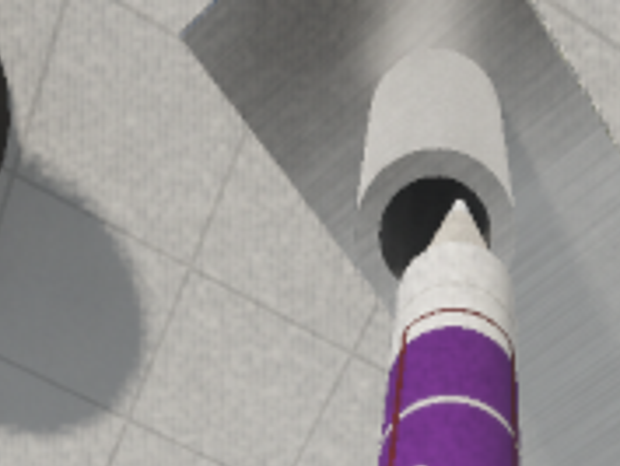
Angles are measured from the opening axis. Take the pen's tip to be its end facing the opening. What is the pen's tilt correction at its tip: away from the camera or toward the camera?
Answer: The tip needs 3° away from the camera.
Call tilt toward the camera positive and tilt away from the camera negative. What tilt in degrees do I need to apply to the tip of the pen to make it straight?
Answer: -3°
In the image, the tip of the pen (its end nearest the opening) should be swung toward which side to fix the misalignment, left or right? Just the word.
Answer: left
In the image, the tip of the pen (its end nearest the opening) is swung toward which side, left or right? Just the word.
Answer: right
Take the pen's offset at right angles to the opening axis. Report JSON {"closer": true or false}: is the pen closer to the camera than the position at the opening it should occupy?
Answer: {"closer": true}
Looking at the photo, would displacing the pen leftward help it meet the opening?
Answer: Yes
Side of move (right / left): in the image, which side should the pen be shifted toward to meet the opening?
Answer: Left
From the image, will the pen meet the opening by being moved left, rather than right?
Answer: Yes
